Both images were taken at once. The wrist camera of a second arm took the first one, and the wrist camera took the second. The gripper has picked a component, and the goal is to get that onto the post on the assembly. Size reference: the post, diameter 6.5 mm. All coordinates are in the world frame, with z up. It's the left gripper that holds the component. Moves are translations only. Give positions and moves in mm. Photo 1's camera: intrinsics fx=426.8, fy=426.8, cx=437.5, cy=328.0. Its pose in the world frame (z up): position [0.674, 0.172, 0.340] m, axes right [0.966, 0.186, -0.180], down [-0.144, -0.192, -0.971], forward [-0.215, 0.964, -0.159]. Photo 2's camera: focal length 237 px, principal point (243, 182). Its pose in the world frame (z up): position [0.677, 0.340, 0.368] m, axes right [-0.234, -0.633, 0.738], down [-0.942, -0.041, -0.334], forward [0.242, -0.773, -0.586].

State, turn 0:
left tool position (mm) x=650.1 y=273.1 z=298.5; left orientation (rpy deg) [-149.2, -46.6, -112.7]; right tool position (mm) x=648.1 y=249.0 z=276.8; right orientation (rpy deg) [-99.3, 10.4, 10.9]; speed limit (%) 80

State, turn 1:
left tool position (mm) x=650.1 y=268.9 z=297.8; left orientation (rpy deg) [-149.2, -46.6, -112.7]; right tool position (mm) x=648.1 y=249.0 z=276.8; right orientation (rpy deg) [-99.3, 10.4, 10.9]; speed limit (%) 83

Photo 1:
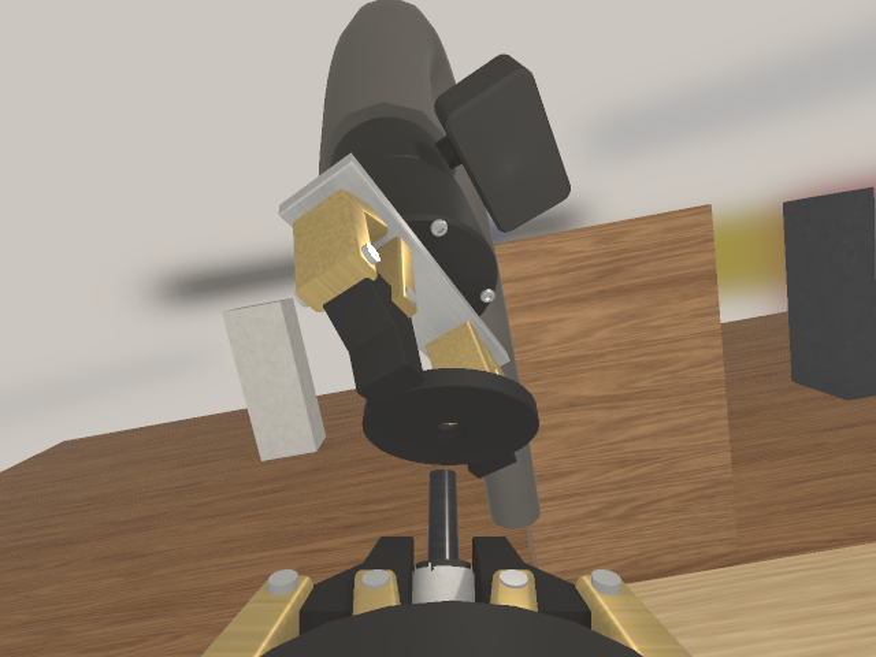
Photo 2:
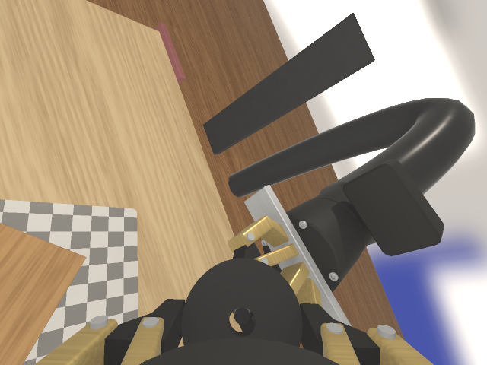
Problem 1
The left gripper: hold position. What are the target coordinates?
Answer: x=650.1 y=268.9 z=297.8

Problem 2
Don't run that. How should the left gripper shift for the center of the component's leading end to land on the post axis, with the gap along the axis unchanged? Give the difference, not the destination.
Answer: x=-2.2 y=0.3 z=-0.4
